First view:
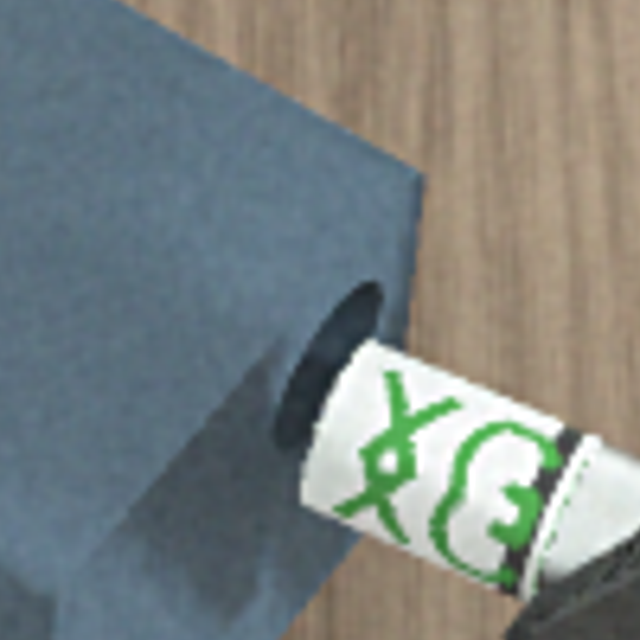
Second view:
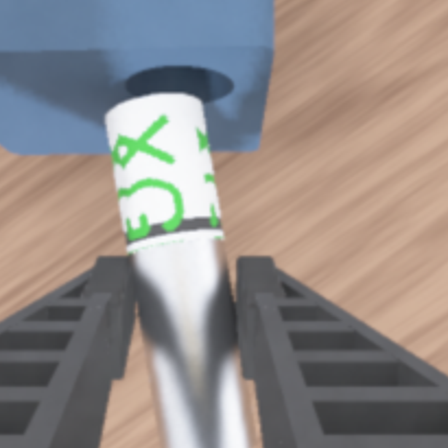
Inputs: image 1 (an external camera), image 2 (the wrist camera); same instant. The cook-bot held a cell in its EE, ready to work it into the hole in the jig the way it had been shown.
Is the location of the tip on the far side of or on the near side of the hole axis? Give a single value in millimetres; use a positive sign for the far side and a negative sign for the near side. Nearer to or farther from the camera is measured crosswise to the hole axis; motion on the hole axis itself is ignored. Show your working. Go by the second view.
The second view: tip at [153, 110], hole at [179, 87]
The first view: tip at [334, 421], hole at [328, 365]
Let g be the gap along the axis, d the offset away from the second view's camera, and s the offset to the right in the second view
s ≈ -4.9 mm
In the second view it looks 4.3 mm out along the axis: 0.94 g + 0.34 d + 0.01 s = 4.3
In the first view it looks 4.7 mm across the axis (down is positive): 0.61 d - 0.79 s = 4.7
Solving: g = 4.1 mm, d = 1.4 mm
Answer: 1.4
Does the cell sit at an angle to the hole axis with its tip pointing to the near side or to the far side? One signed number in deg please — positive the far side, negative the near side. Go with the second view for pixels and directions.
0
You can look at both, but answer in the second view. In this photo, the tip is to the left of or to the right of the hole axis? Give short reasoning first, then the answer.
Tip at [153, 110], hole at [179, 87]
Gap along the axis ≈ 4.1 mm
Pushed straight in, it lands at [153, 89]
Its miss has a component of 26.0 px left
Scale that way ≈ 5.33 px/mm
Offset = 26.0 / 5.33 = 4.9 mm
Answer: left
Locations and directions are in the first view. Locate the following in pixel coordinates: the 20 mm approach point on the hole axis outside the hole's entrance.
[490, 462]
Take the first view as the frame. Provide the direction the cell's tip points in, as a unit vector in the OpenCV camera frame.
[-0.88, -0.35, 0.32]
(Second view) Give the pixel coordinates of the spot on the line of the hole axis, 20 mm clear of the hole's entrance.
[179, 193]
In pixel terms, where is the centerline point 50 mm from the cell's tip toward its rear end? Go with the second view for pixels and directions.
[196, 372]
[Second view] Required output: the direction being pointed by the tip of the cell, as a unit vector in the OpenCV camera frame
[-0.16, -0.99, 0.01]
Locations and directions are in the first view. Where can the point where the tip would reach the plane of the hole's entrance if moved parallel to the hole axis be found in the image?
[301, 401]
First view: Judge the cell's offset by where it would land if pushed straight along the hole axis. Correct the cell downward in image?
No
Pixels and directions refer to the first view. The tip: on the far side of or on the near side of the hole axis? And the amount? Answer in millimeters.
near side, 1.9 mm
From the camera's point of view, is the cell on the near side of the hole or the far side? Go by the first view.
The near side.
